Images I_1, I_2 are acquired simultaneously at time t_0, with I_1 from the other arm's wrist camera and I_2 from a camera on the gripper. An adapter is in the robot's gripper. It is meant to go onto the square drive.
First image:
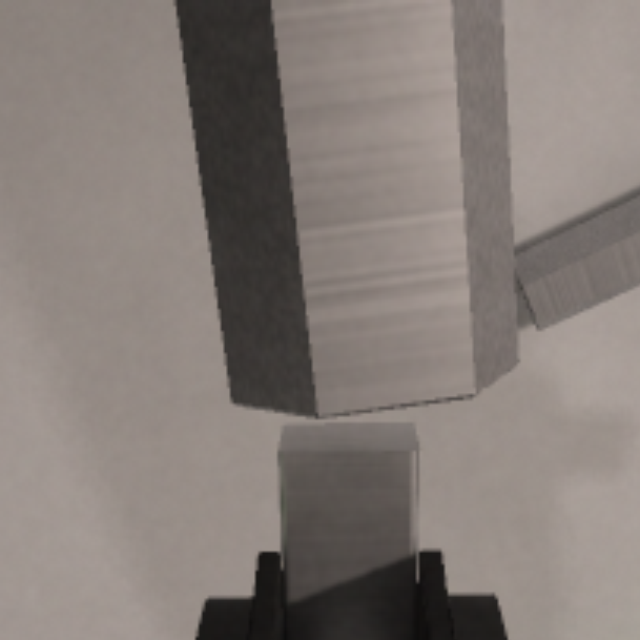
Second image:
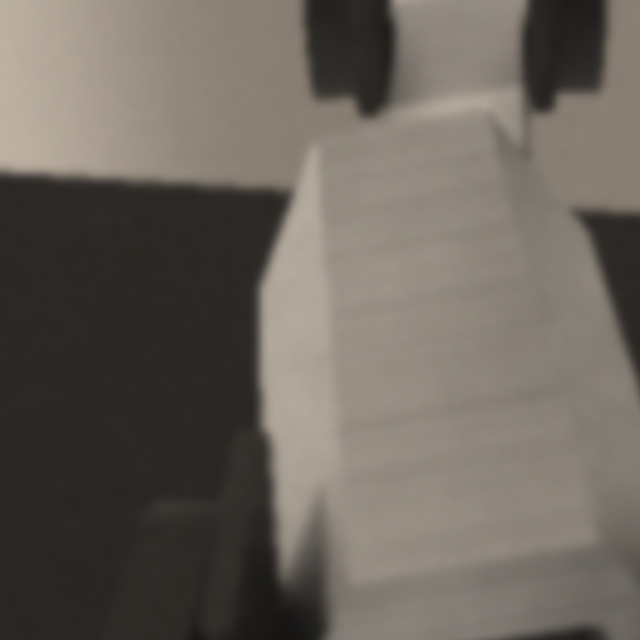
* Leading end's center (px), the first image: [376, 387]
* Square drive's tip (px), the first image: [348, 436]
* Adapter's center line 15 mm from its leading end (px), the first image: [354, 148]
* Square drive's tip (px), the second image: [454, 223]
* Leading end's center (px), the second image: [422, 258]
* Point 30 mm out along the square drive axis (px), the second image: [447, 464]
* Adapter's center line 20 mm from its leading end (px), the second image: [448, 414]
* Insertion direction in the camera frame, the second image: [0.06, -0.62, 0.78]
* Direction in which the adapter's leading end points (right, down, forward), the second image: [-0.04, -0.62, 0.79]
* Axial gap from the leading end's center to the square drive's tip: 3.2 mm
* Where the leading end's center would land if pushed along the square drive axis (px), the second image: [423, 237]
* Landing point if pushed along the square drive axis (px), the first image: [376, 433]
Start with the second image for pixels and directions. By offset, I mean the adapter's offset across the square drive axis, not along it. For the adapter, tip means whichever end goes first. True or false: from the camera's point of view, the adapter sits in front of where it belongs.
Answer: False
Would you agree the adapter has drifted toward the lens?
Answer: No
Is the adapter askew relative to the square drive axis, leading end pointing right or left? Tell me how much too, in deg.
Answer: 5.4 degrees left
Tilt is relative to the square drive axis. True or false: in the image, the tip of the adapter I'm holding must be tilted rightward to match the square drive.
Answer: True
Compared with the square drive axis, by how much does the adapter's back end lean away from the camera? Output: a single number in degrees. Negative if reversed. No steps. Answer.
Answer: -0.3
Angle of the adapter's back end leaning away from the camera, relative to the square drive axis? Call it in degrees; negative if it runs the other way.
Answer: -0.3
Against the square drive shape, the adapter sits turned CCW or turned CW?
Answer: CCW
